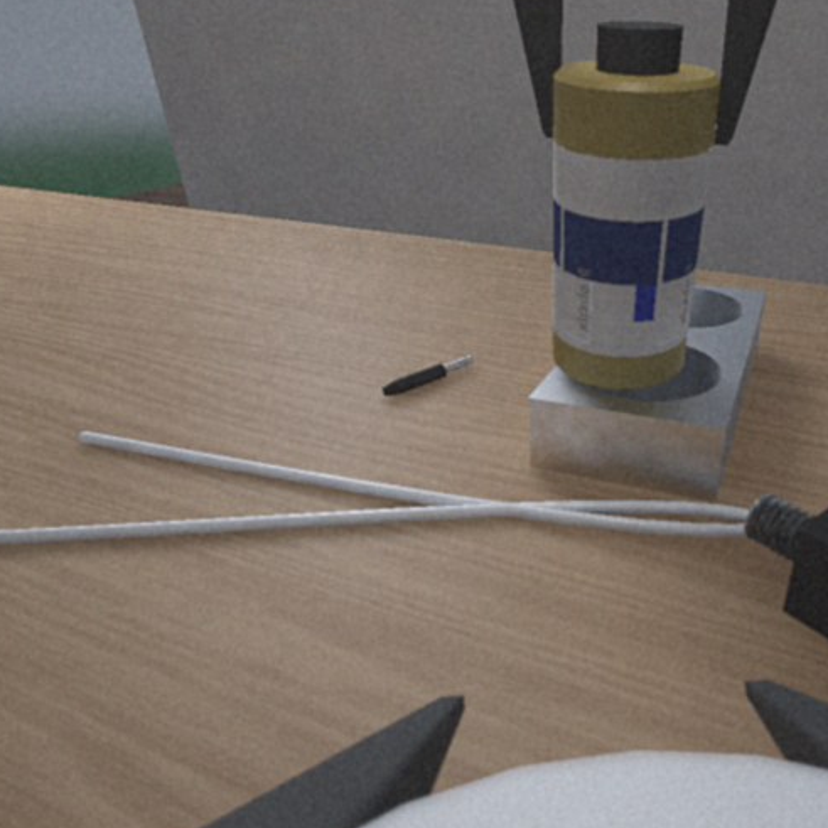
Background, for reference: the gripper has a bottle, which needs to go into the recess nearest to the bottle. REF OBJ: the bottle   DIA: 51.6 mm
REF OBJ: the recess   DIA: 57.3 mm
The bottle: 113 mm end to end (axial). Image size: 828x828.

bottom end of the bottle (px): [617, 359]
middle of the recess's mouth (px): [648, 367]
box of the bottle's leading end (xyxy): [557, 331, 678, 390]
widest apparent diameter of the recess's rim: 146 px
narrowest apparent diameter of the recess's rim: 61 px
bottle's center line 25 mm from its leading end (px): [621, 300]
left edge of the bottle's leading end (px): [558, 355]
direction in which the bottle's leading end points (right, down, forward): [-0.02, 0.81, 0.59]
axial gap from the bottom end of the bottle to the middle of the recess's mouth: 2.5 mm
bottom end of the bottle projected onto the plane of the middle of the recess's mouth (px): [617, 364]
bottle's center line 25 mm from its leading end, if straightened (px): [620, 298]
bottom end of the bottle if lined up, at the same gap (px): [648, 361]
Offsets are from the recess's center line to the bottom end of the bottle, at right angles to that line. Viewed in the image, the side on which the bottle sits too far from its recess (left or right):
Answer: Left
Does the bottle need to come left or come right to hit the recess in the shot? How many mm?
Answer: Right, 12.1 mm
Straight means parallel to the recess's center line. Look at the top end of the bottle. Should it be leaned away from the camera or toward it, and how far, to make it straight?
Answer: Away from the camera, 5 degrees
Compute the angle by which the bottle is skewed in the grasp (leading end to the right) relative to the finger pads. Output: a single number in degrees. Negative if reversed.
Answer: -2
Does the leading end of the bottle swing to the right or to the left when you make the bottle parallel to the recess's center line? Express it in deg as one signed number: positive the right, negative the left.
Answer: 1
